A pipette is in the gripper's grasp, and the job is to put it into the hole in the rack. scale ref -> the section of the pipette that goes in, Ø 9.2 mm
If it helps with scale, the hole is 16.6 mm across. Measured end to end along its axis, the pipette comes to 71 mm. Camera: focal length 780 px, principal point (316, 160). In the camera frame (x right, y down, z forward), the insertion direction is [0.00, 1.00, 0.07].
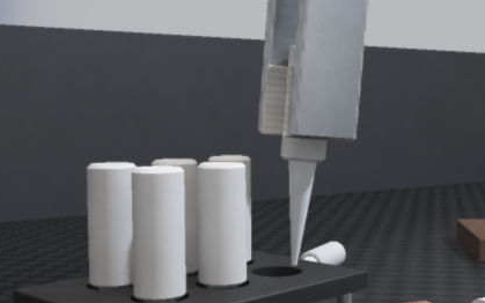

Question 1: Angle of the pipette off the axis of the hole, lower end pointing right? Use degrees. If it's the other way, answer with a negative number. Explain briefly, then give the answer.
Lower end at (294, 264)
30 mm back along its center line: (301, 173)
If it were straight, that would be at (293, 173)
The difference has a component of 8.1 px right
At about 3.08 px/mm, that's 8.1 / 3.08 = 2.6 mm
Its rear end leans asin(2.6 / 30) = 5° that way, so its lower end points left
Final answer: -5
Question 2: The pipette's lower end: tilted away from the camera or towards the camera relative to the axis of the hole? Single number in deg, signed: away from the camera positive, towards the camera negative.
0
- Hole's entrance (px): (277, 271)
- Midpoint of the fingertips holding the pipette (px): (305, 137)
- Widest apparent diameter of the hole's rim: 50 px
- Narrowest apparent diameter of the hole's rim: 10 px
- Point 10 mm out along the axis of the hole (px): (276, 241)
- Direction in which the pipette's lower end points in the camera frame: [-0.08, 0.99, 0.06]
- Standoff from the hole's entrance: 2.1 mm
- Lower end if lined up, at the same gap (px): (277, 264)
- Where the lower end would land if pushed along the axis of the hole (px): (294, 271)
